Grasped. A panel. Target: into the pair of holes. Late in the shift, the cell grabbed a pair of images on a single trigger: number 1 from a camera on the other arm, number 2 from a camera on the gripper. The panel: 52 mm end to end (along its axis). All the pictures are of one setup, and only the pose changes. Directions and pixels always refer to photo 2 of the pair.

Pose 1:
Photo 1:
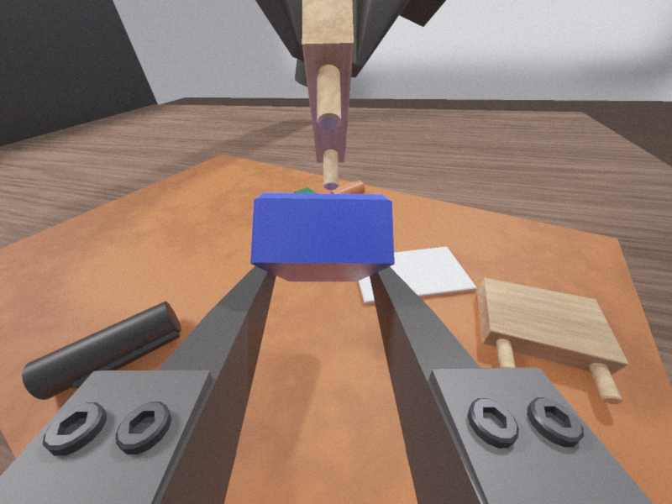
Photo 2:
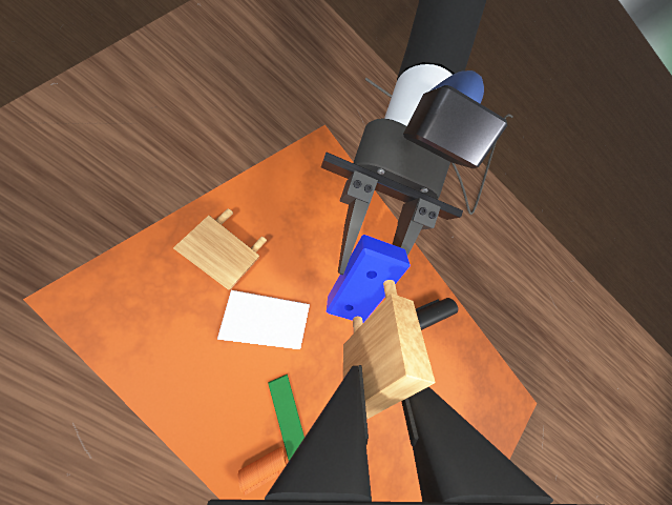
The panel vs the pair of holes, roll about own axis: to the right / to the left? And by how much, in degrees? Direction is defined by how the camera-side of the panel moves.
Right, 3°
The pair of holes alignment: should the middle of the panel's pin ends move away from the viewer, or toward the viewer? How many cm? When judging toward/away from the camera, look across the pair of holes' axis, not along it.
Away, 1.2 cm
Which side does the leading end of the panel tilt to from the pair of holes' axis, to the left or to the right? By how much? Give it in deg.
0°
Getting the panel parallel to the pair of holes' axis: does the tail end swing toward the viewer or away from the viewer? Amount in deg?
Toward, 1°
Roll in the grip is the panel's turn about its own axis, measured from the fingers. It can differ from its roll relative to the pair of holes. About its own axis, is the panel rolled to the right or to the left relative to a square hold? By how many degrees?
Right, 24°
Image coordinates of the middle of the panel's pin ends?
(372,302)
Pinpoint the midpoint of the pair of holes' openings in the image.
(359,292)
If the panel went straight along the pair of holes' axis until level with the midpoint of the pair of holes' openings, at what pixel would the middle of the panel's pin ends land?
(369,279)

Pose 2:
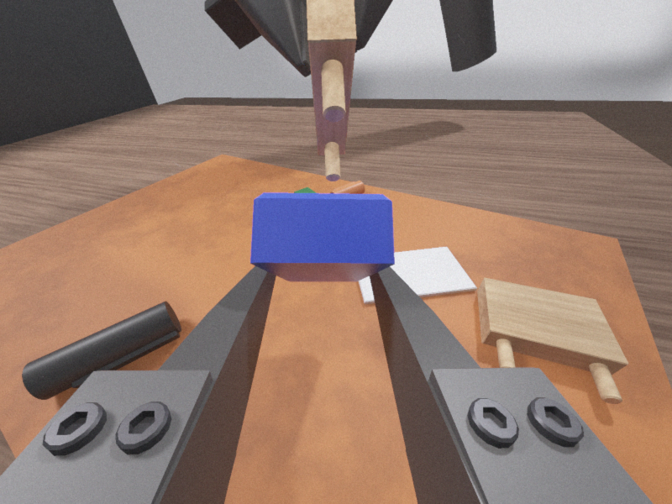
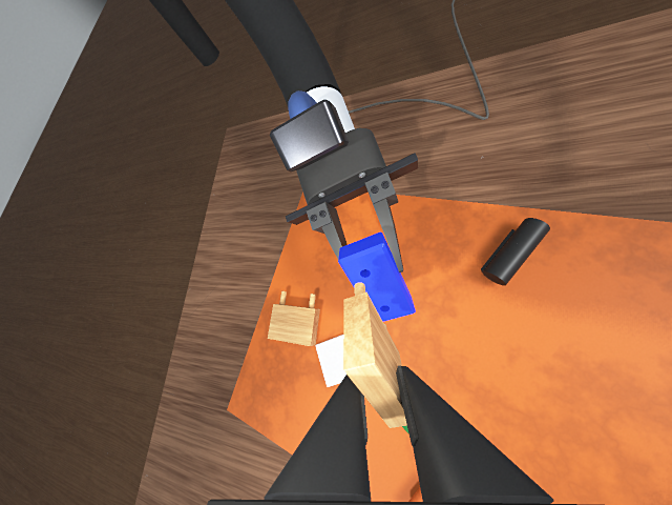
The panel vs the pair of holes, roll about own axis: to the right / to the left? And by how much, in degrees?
Right, 2°
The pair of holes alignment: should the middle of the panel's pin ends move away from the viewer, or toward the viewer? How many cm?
Away, 1.0 cm
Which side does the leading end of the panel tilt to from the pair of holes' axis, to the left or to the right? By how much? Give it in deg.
Left, 2°
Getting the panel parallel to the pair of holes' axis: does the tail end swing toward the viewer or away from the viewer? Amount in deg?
Away, 1°
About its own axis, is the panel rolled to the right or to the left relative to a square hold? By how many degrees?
Left, 26°
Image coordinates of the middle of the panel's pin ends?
(371,307)
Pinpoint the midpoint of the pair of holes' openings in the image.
(375,292)
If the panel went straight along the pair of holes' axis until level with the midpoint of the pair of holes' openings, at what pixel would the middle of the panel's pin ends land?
(369,281)

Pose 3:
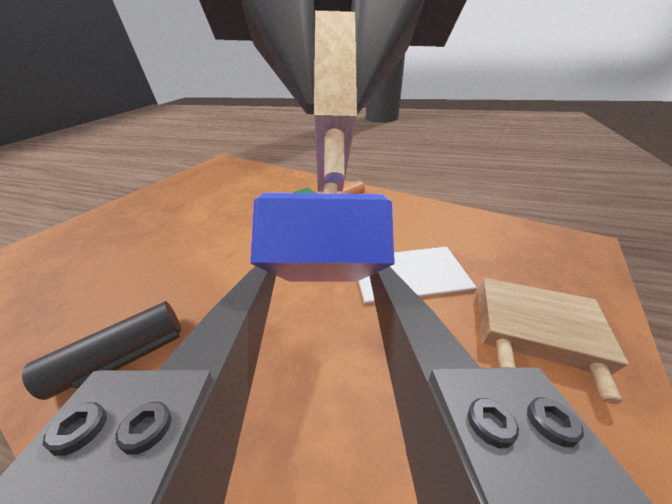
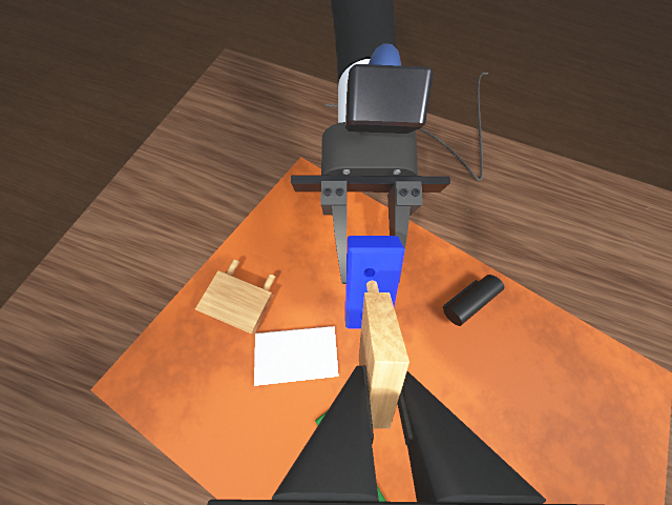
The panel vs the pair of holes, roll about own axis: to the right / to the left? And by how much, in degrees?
0°
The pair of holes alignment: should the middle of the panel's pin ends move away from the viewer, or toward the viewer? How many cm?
0.0 cm
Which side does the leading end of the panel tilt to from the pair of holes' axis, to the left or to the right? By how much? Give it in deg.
0°
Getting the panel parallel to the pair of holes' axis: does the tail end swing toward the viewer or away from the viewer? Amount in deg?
0°
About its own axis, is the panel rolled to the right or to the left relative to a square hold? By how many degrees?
0°
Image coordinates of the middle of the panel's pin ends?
(369,307)
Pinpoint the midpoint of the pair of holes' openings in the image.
(367,295)
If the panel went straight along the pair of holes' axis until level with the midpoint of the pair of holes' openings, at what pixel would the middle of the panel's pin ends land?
(367,295)
